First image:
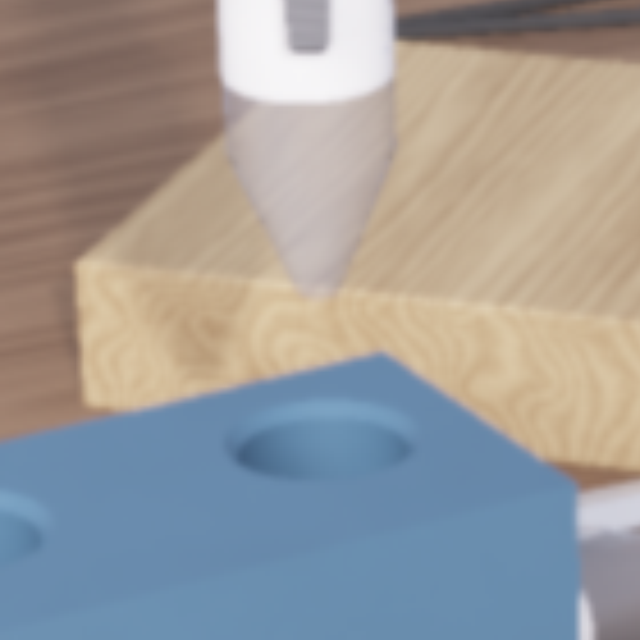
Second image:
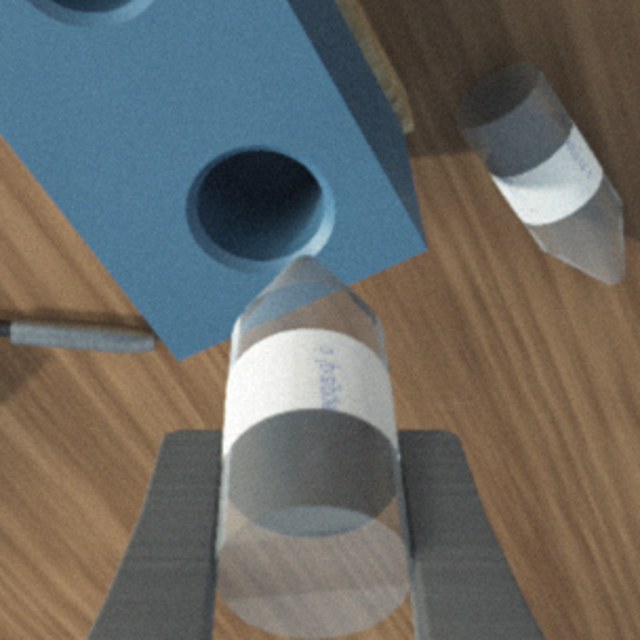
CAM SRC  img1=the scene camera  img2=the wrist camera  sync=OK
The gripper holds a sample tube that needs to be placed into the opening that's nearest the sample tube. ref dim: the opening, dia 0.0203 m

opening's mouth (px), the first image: (322, 439)
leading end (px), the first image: (318, 291)
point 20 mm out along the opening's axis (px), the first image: (315, 282)
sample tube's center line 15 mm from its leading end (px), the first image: (313, 171)
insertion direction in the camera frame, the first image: [0.02, 0.91, 0.42]
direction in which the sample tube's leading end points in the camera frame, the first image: [0.02, 0.91, 0.42]
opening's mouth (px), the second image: (260, 212)
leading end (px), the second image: (306, 269)
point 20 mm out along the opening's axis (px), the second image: (257, 284)
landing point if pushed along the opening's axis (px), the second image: (305, 212)
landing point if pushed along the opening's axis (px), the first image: (324, 416)
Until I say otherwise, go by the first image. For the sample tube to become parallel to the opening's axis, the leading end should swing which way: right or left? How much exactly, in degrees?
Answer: 0°
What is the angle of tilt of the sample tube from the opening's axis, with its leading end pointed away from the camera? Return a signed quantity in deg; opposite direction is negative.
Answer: 0
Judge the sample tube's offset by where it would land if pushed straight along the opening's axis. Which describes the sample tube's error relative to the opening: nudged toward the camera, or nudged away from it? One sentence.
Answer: It's nudged away from the camera.
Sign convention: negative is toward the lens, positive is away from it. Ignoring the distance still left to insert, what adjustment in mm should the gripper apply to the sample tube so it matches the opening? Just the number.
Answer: -7.0
